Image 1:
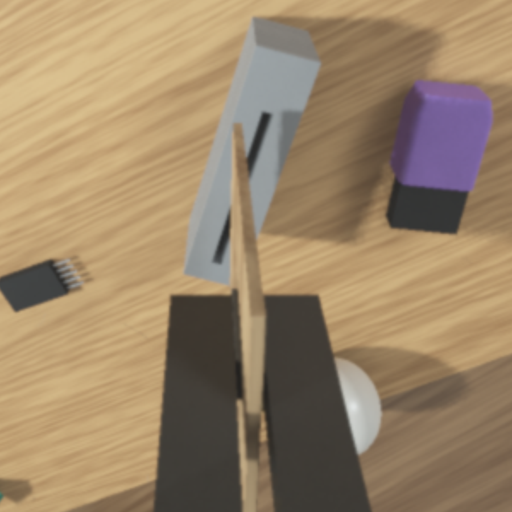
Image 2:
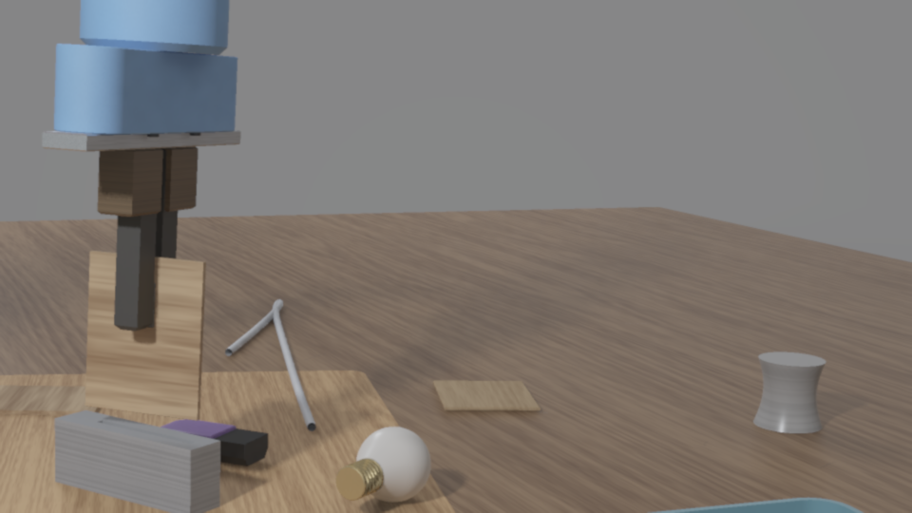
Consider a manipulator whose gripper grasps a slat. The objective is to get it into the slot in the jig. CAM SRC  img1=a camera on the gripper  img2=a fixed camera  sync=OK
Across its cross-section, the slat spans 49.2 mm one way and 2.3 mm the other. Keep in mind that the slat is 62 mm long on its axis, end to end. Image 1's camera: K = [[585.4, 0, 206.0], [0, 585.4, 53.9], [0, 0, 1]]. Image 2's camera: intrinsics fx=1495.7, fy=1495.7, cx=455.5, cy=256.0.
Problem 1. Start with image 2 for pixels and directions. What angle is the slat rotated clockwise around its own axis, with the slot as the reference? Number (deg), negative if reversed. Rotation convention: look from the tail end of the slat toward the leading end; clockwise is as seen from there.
-15.1

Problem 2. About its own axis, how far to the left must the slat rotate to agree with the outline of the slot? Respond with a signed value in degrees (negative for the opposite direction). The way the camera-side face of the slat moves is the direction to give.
+15.1

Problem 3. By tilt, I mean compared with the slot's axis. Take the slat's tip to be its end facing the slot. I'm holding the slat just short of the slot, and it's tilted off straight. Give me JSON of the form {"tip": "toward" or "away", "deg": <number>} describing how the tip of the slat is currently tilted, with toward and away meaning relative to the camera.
{"tip": "toward", "deg": 1.7}

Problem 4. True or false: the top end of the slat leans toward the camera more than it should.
False

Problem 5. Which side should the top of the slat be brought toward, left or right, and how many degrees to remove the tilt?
Left, 1.8°

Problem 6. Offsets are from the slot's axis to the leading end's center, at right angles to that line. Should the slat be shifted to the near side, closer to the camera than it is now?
No

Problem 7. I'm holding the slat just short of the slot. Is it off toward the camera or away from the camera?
It's off toward the camera.
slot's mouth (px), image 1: (241, 192)
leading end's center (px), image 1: (235, 207)
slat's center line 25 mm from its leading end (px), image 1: (240, 274)
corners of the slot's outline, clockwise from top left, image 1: (262, 111), (273, 114), (221, 264), (211, 262)
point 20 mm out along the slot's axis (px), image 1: (242, 238)
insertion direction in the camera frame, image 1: [0.04, -0.34, 0.94]
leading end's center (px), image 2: (141, 412)
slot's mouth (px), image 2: (145, 431)
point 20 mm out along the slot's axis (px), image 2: (145, 382)
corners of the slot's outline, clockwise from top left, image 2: (96, 421), (102, 420), (195, 441), (189, 443)
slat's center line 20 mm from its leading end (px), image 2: (143, 362)
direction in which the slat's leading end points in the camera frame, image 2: [-0.06, 0.99, 0.11]
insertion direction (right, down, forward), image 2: [-0.03, 0.99, 0.15]
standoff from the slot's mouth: 8 mm
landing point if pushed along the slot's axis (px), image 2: (141, 432)
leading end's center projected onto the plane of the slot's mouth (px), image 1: (235, 190)

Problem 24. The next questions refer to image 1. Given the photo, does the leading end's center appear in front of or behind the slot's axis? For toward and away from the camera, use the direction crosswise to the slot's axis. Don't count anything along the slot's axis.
in front

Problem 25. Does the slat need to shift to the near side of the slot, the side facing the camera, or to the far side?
far
